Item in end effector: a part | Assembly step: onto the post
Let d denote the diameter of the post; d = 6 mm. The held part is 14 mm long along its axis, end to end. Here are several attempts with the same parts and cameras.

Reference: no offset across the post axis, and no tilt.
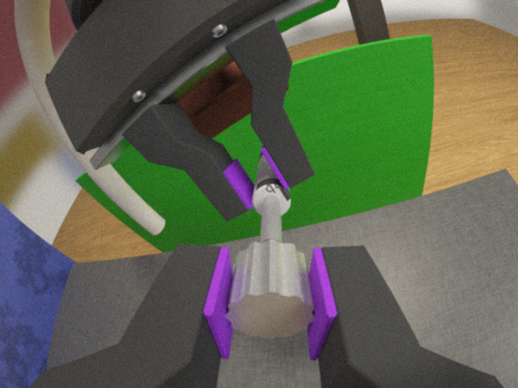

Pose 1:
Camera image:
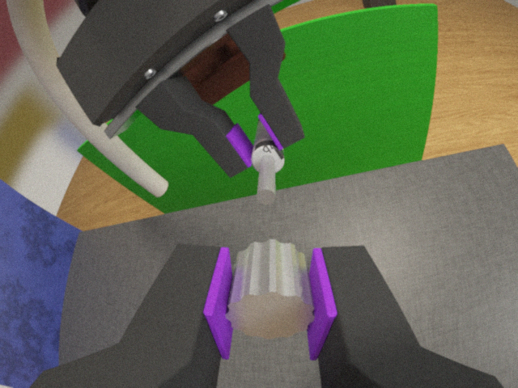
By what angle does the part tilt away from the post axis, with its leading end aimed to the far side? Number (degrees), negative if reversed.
10

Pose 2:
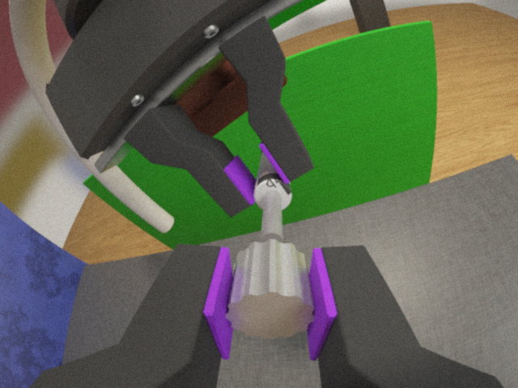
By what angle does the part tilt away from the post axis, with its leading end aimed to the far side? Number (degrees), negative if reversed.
2

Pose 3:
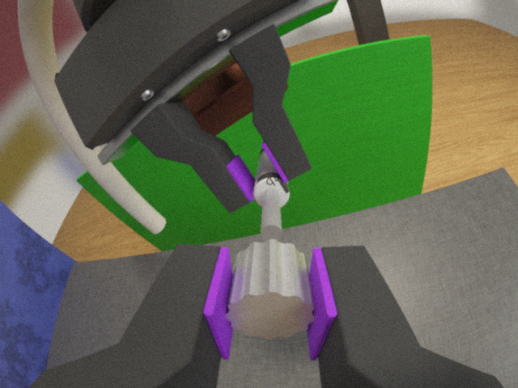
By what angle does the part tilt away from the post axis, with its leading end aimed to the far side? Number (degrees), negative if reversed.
0

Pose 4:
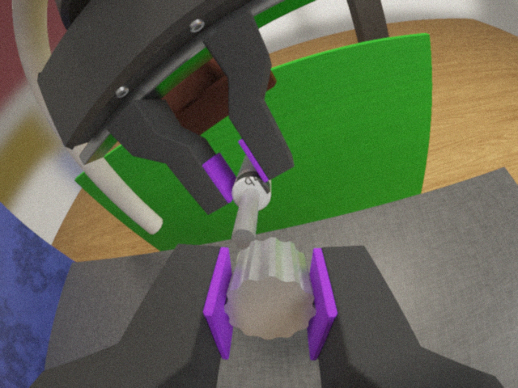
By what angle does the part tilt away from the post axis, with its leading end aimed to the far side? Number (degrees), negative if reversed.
10
